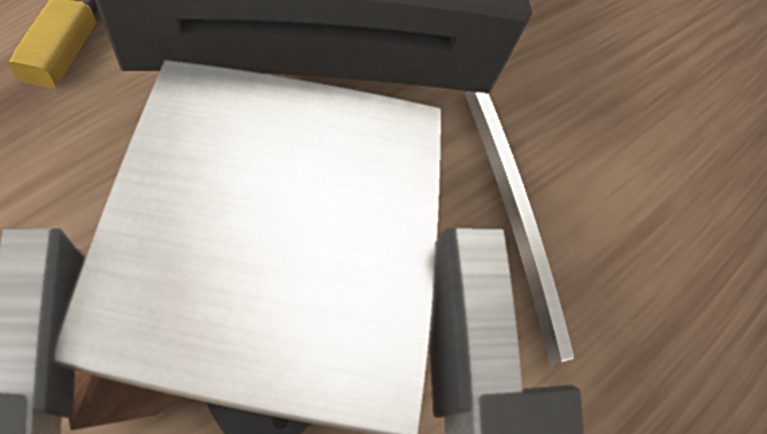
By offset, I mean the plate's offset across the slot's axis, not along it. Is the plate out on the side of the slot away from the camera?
Yes
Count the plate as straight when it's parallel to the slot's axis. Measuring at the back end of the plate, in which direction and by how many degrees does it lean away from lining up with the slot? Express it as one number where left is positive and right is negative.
+7°
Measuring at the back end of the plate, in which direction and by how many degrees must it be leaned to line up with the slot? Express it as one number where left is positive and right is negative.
-7°
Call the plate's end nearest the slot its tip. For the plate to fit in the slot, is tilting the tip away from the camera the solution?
No
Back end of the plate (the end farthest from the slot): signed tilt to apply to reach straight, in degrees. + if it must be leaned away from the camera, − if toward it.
8°
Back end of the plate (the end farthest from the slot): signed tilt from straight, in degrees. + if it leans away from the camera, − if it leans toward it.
-8°
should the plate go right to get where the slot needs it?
yes
